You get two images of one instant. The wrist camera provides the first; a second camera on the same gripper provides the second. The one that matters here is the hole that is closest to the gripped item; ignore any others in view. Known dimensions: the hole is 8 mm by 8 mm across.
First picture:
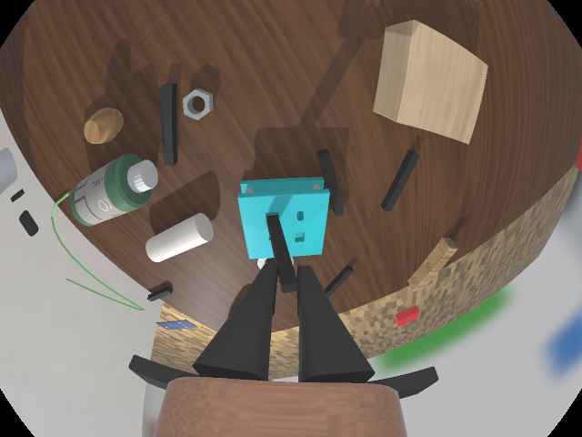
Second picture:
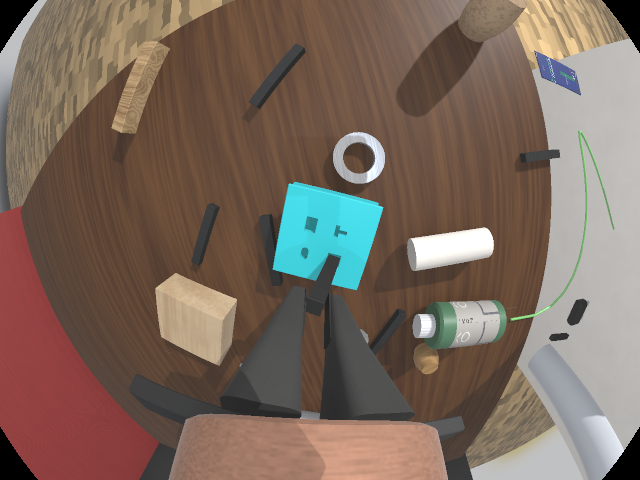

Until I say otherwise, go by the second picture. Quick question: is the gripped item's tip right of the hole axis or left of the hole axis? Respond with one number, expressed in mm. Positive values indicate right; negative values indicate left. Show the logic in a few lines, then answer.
Leading end at x=333, y=261, hole at x=333, y=260
Gap along the axis ≈ 1.5 mm
Pushed straight in, it lands at x=333, y=260
Its miss has a component of 0.1 px right
Scale that way ≈ 1.62 px/mm
Offset = 0.1 / 1.62 = 0.1 mm
So: 0.1
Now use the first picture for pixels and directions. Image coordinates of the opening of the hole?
x=272, y=217
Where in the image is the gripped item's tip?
x=272, y=219
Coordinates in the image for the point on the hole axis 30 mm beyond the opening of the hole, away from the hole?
x=273, y=251
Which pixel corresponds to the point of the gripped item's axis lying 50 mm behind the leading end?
x=288, y=283
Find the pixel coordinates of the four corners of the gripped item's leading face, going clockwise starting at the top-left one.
x=266, y=215, x=278, y=214, x=278, y=223, x=267, y=224
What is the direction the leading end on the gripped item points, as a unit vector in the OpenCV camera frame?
[-0.22, -0.60, 0.77]
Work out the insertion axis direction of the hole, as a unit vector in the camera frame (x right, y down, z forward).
[-0.09, -0.62, 0.78]
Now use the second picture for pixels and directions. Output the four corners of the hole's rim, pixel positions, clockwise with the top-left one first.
x=328, y=253, x=340, y=256, x=337, y=267, x=325, y=264
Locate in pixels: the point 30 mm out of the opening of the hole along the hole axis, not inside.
x=331, y=283
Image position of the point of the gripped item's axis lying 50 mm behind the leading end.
x=315, y=304
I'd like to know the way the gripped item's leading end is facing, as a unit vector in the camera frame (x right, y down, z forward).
[0.20, -0.27, 0.94]
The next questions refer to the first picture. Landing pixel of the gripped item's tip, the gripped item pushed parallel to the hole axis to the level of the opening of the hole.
x=272, y=217
